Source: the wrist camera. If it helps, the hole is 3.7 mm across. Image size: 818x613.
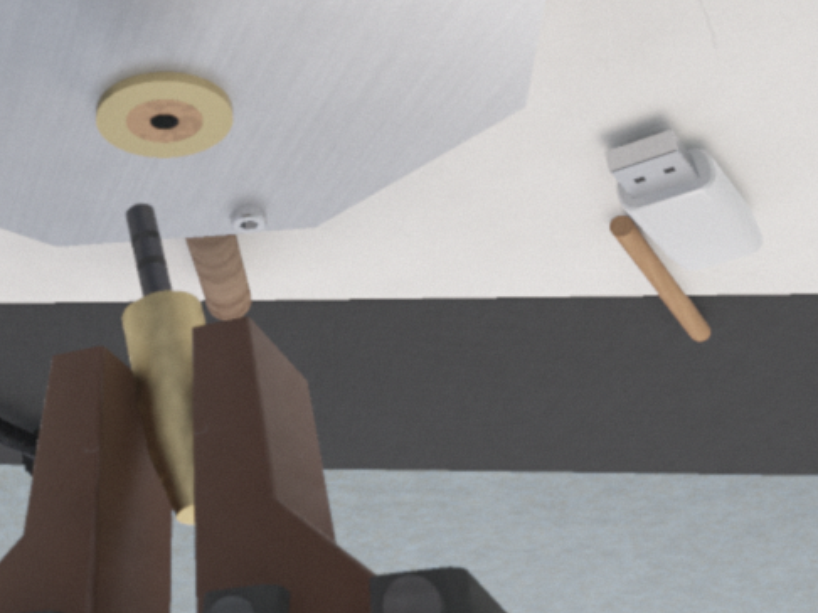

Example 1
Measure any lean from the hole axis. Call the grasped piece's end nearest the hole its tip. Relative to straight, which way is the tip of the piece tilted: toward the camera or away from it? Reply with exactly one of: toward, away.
away
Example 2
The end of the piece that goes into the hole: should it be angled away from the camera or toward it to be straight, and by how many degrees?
Toward the camera, 5°
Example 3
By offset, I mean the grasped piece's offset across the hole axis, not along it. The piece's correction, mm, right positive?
3.1 mm
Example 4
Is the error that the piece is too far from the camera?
Yes
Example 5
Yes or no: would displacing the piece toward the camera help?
Yes
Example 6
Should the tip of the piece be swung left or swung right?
It should be swung right.
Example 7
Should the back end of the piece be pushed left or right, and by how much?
Left, 10°
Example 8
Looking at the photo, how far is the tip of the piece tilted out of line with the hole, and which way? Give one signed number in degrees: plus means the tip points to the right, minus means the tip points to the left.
-10°
